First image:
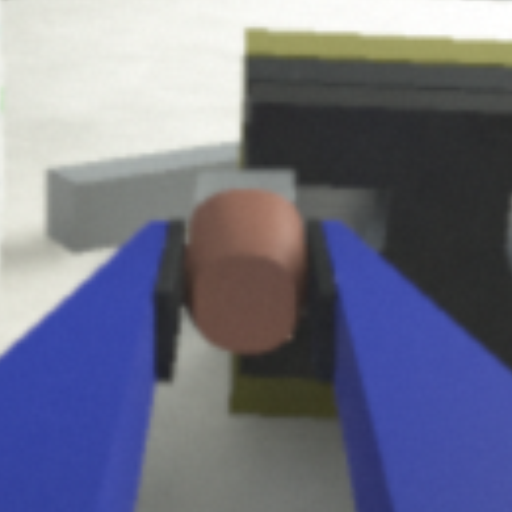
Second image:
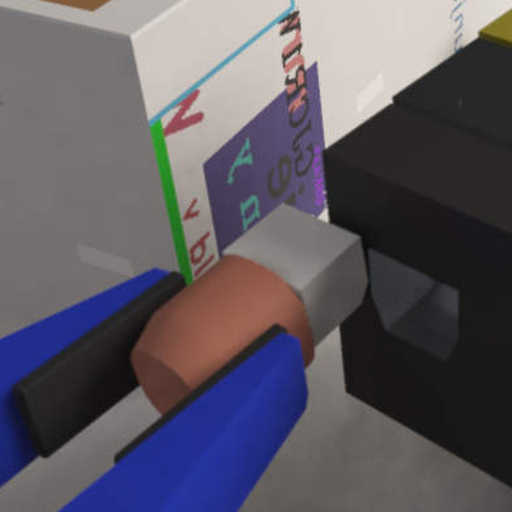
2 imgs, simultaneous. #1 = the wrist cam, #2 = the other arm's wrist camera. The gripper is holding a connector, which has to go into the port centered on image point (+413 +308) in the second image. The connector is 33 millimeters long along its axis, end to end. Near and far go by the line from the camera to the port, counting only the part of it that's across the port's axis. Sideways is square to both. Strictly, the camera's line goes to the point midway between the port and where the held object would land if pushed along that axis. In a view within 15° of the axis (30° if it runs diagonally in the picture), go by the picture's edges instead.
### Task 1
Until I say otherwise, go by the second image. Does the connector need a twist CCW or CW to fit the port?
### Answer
It needs a 2° twist CW.

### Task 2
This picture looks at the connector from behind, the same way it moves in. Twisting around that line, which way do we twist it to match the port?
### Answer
Clockwise.

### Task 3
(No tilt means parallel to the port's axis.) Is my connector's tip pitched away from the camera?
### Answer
No.

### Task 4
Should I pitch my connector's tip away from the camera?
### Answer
Yes.

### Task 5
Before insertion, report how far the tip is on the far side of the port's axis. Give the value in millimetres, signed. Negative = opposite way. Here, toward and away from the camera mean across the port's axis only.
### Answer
+7.2

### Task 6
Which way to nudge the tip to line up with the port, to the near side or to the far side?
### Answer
Near side

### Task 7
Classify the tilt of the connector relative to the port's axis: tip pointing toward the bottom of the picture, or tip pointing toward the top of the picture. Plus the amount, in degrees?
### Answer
Up, 2°

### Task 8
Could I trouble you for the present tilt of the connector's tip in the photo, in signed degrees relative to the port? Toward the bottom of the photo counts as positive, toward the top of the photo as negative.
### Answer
-2°

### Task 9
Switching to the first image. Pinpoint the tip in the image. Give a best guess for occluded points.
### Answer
(245, 212)

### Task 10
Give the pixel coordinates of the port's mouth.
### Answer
(337, 231)

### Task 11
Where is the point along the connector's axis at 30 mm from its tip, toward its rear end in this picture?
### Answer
(244, 294)

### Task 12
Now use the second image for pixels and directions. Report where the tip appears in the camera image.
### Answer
(328, 254)

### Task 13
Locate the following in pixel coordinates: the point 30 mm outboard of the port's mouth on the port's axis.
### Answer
(274, 436)

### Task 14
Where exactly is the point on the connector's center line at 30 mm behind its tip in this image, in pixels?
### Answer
(186, 381)

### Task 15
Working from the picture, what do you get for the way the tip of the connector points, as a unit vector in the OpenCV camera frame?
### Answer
[0.59, -0.52, 0.61]

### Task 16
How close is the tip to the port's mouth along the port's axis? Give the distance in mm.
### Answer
0.7 mm

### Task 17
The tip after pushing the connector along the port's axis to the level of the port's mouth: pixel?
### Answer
(331, 252)

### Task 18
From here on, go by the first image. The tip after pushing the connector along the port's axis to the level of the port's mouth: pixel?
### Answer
(245, 211)

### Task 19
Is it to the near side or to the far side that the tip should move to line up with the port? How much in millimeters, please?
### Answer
Far side, 5.9 mm

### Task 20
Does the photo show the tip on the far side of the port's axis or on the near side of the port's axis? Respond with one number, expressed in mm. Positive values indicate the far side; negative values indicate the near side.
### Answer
-5.9
